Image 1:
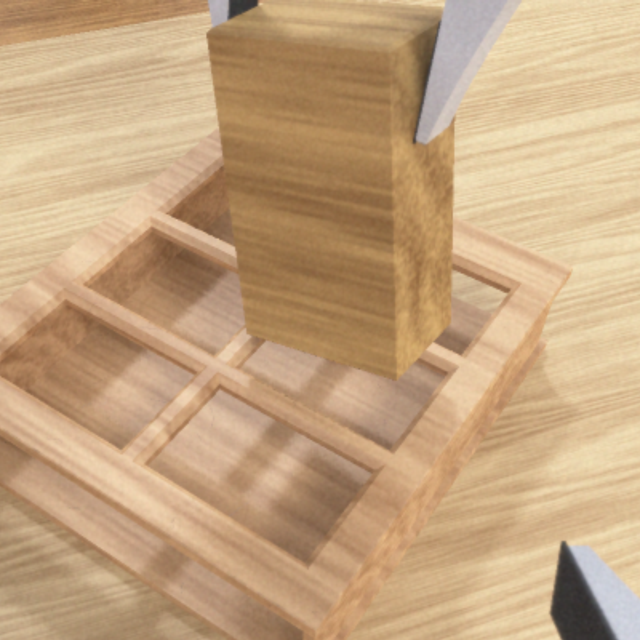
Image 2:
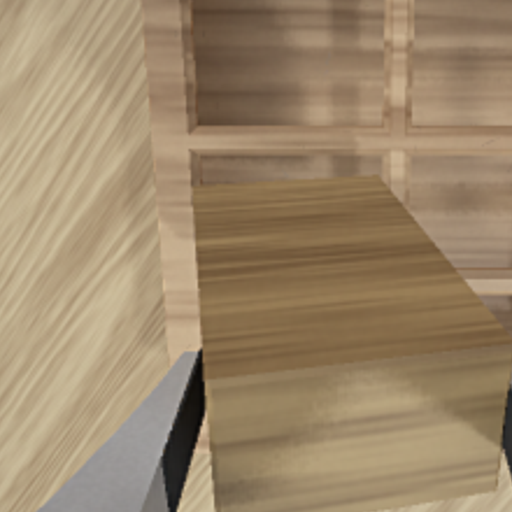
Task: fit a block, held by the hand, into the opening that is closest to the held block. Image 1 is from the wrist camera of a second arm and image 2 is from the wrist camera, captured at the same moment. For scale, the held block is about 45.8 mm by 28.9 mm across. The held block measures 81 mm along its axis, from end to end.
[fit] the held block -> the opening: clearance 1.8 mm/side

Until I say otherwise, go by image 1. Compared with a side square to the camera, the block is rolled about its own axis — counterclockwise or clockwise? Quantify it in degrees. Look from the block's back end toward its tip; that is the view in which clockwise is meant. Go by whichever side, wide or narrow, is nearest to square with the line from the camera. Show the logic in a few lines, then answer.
Across its tip, its midline runs from (280, 311) to (421, 352)
Square to the camera, that would run from (265, 336) to (431, 325)
So it's rolled about 33° clockwise
Final answer: 33° clockwise

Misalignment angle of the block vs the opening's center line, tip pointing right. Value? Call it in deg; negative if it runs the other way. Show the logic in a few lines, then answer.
Tip at (347, 331)
50 mm back along its center line: (337, 153)
If it were straight, that would be at (363, 179)
The difference has a component of 29.6 px left
At about 4.36 px/mm, that's 29.6 / 4.36 = 6.8 mm
Its back end leans asin(6.8 / 50) = 8° that way, so its tip points right
Final answer: 8

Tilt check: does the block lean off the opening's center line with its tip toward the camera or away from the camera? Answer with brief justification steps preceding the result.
If it were straight, the block would be seen about 43° from end-on
It's seen about 57° from end-on
Its back end leans 57 - 43 = 14° away from the camera, so its tip points toward the camera
Final answer: toward

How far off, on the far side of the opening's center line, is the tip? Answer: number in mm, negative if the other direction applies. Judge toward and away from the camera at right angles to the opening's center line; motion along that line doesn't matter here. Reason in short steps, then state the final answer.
Image 1: tip at (347, 331), opening at (342, 365)
Image 2: tip at (288, 232), opening at (291, 215)
Let g be the gap along the axis, d the offset away from image 1's camera, and s the offset to the right in image 1
s ≈ 0.5 mm
In image 1 it looks 9.1 mm out along the axis: 0.66 g + 0.75 d = 9.1
In image 2 it looks 0.5 mm across the axis (right is positive): 0.72 d - 0.69 s = 0.5
Solving: g = 12.5 mm, d = 1.2 mm
Final answer: 1.2
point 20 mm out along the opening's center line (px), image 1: (347, 314)
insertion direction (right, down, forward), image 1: [0.00, 0.64, 0.77]
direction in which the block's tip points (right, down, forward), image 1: [0.10, 0.80, 0.59]
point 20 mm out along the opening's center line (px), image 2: (285, 235)
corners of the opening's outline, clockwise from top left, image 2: (196, 156), (383, 156), (381, 272), (203, 272)
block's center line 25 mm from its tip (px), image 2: (304, 277)
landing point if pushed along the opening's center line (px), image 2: (292, 220)
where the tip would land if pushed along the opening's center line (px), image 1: (344, 361)

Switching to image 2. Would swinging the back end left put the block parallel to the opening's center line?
yes
